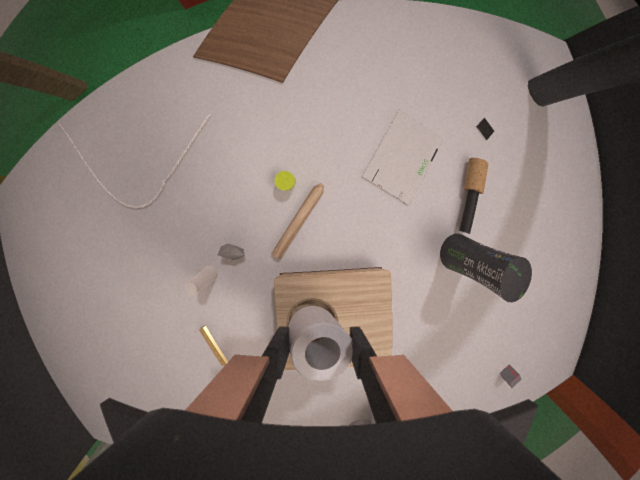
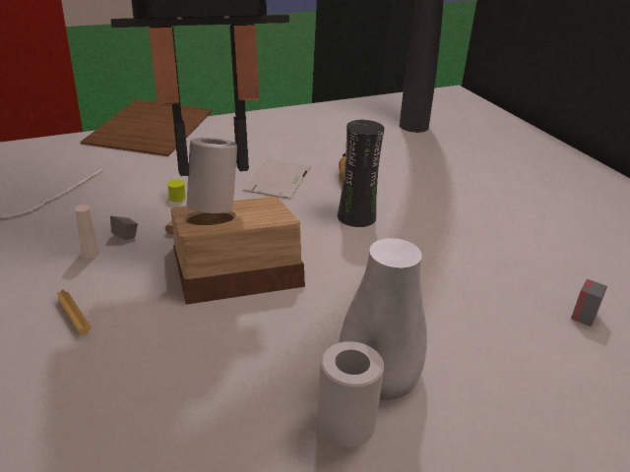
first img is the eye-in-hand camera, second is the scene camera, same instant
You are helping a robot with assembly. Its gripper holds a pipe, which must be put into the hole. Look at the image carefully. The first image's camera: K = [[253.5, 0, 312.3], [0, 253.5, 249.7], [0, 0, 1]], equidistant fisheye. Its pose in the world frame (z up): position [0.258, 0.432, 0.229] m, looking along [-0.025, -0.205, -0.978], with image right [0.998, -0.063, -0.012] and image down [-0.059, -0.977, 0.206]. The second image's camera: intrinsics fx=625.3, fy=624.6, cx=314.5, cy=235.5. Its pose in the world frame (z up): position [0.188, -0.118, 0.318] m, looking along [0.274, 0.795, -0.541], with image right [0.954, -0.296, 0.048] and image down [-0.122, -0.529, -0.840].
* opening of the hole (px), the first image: x=312, y=323
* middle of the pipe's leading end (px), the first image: x=312, y=329
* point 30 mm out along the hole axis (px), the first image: x=311, y=334
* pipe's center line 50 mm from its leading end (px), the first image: x=321, y=351
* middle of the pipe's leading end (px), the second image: x=209, y=206
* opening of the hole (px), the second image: x=210, y=217
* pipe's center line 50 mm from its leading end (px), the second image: x=213, y=146
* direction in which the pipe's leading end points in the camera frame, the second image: [-0.11, 0.95, 0.30]
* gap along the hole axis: 9.6 mm
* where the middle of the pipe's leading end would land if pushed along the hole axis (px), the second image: x=210, y=217
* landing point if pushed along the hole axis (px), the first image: x=312, y=326

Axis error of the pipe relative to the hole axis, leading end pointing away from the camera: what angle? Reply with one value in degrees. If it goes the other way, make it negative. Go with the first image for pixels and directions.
1

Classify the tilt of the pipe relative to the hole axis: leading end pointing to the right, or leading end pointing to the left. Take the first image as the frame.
left

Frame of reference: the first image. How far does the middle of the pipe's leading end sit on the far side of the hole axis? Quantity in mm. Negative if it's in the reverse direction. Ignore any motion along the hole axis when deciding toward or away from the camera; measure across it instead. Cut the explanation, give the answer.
2.1

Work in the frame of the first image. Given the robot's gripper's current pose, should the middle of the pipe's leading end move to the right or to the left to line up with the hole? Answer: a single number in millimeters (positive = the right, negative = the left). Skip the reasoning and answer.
-0.5
